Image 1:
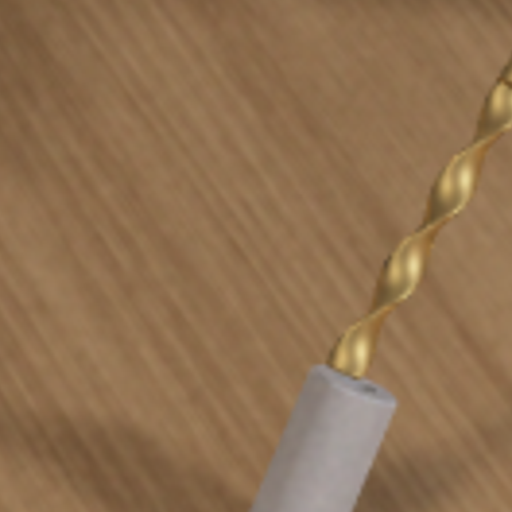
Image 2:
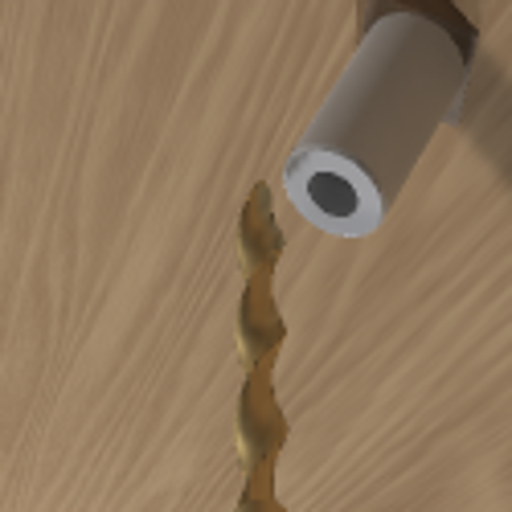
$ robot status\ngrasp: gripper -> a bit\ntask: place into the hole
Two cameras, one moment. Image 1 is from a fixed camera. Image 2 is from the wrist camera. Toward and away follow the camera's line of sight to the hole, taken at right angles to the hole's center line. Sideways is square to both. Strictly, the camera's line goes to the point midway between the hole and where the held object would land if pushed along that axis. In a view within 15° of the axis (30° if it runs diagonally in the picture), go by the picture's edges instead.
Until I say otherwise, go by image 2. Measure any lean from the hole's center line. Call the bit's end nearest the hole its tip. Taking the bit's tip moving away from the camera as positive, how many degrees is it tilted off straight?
15°
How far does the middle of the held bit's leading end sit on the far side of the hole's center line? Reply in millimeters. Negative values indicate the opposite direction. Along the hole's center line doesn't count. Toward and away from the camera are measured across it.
4
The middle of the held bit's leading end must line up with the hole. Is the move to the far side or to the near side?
Near side
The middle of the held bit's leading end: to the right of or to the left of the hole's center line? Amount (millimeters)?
5 mm left
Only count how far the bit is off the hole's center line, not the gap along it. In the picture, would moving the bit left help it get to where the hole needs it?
No
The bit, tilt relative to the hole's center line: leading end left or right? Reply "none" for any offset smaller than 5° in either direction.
Left
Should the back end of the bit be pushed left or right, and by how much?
Left, 21°
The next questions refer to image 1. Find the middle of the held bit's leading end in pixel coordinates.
(342, 372)
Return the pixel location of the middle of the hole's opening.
(355, 383)
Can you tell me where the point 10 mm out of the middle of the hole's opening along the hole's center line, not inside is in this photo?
(390, 299)
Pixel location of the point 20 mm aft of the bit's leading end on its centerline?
(436, 218)
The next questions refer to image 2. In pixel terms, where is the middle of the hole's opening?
(332, 194)
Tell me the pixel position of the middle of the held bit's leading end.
(261, 200)
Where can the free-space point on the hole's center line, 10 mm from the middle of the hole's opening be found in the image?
(285, 271)
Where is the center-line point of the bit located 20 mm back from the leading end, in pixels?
(261, 359)
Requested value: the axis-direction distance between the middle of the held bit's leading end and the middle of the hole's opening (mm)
2
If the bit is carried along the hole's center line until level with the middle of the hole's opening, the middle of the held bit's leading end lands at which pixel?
(269, 187)
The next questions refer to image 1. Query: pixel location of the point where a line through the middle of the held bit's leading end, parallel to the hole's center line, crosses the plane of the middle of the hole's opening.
(335, 387)
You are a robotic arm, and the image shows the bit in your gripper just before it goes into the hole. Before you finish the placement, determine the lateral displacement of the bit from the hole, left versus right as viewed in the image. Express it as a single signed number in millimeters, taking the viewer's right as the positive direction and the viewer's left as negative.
-2 mm
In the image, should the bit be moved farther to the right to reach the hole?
Yes
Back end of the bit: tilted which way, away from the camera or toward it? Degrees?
Away from the camera, 24°
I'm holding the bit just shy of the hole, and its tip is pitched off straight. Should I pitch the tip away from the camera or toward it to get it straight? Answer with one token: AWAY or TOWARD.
AWAY
